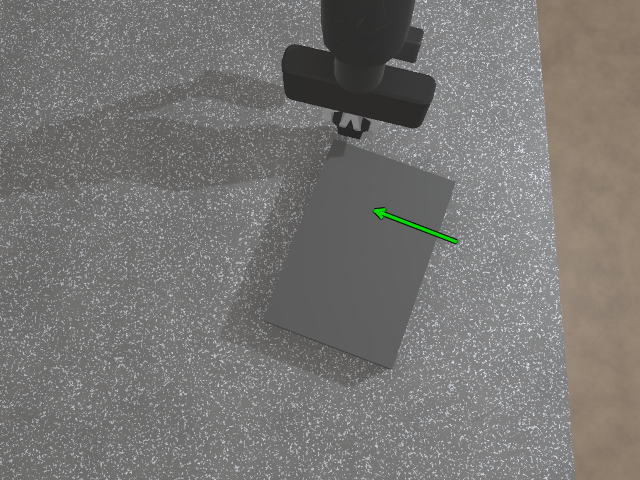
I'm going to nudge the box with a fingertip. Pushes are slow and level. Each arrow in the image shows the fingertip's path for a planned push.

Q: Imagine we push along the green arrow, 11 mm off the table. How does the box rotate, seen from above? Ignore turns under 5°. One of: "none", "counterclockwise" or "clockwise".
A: counterclockwise
